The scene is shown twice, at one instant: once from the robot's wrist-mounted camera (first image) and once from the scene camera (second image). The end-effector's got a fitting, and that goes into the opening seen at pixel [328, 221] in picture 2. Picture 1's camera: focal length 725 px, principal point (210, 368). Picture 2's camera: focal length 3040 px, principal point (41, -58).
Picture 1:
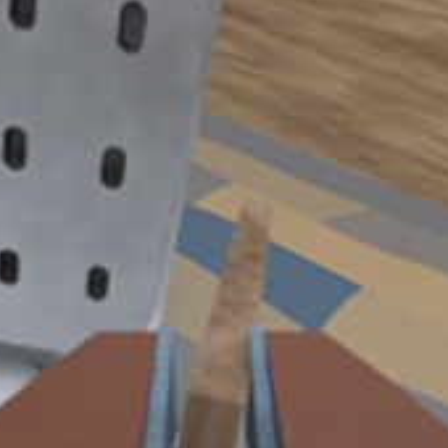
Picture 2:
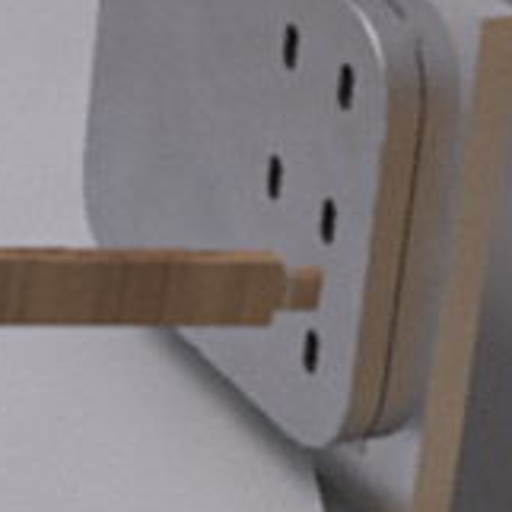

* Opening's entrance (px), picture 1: (112, 168)
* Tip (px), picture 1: (254, 220)
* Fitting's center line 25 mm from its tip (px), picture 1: (243, 272)
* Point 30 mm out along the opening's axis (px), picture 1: (90, 233)
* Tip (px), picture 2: (316, 289)
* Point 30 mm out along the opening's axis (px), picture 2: (168, 242)
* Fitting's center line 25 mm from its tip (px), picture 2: (167, 287)
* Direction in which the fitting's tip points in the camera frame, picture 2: [0.94, 0.05, 0.34]
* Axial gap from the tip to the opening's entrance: 18 mm
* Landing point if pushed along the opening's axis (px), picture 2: (411, 275)
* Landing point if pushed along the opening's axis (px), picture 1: (249, 184)
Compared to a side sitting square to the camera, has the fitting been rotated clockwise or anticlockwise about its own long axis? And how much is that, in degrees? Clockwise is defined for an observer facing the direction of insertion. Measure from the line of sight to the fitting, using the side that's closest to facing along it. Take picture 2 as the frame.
Hard to tell from this view: probably between 36° clockwise and 4° clockwise. A closer look or another angle would help.
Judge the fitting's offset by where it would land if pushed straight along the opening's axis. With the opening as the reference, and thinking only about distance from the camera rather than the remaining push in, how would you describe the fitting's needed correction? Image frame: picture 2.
Further from the camera
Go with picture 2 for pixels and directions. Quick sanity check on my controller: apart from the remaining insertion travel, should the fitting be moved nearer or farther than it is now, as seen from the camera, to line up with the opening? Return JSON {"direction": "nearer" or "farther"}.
{"direction": "farther"}
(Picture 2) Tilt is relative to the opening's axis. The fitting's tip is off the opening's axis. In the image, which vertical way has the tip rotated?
Down
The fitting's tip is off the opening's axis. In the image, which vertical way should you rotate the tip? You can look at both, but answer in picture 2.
Up
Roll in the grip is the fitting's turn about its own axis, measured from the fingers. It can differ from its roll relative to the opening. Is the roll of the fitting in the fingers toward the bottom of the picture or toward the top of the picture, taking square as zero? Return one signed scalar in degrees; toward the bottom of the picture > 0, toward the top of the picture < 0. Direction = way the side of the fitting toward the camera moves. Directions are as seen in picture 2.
11
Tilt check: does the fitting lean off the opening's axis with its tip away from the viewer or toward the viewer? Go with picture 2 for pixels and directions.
Toward
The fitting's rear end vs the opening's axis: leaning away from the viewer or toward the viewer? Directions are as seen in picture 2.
Away
